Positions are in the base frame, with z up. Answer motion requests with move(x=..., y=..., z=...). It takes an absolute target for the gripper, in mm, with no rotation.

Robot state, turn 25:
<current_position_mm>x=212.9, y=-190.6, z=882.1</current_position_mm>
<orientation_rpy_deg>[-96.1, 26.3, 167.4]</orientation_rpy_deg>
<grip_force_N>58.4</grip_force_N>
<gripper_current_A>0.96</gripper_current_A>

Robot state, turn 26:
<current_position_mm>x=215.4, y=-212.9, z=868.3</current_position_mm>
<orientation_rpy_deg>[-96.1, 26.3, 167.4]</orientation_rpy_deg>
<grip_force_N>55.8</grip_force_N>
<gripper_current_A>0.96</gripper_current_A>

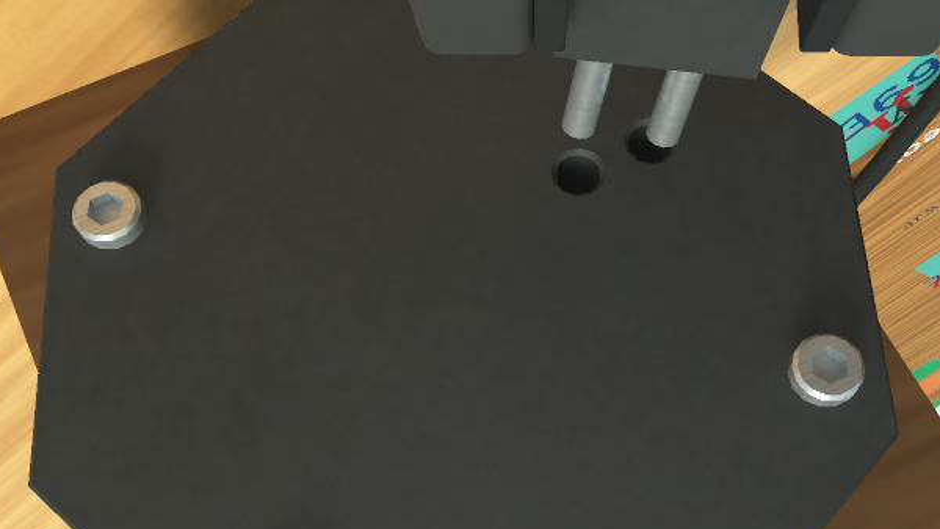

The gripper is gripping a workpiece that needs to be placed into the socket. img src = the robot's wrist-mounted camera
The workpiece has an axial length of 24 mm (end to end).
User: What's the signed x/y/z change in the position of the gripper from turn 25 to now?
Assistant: x=2.5, y=-22.3, z=-13.8

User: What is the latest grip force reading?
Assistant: 55.8 N

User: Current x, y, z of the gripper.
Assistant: x=215.4, y=-212.9, z=868.3
